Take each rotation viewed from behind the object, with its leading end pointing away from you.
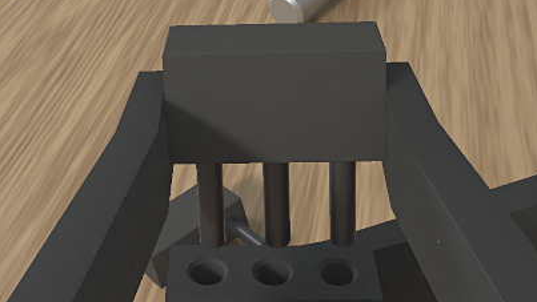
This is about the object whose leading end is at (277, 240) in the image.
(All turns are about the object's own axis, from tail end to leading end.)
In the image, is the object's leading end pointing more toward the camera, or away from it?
away
